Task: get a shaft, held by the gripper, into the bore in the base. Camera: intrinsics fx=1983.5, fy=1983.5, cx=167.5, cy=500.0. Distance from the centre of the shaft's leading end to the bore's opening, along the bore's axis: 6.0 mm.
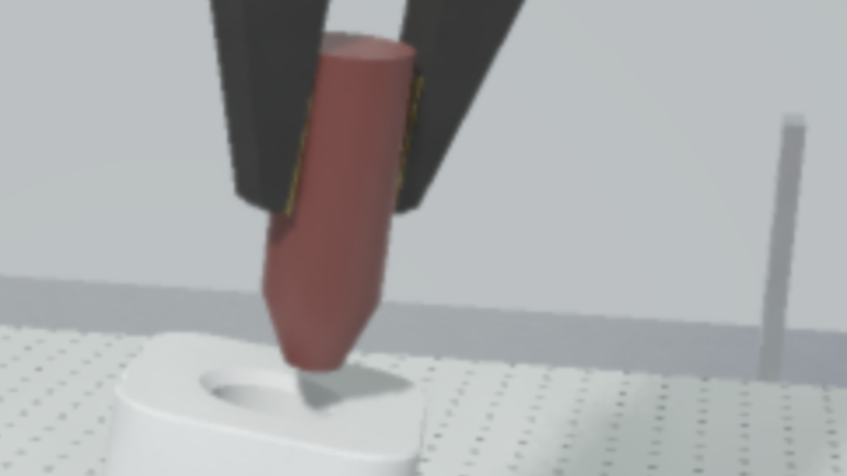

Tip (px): [313, 361]
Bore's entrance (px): [272, 392]
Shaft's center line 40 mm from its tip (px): [345, 88]
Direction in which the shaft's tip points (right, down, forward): [-0.08, 0.91, 0.41]
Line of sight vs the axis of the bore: 74 degrees
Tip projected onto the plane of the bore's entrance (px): [305, 400]
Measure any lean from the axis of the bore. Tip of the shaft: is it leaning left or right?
Right.
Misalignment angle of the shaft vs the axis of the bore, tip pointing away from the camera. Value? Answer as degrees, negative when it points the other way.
5
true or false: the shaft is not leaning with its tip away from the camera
false
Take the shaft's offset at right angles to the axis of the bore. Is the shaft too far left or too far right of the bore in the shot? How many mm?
Right, 4.9 mm
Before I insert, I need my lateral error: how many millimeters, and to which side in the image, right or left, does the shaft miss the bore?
4.9 mm, right
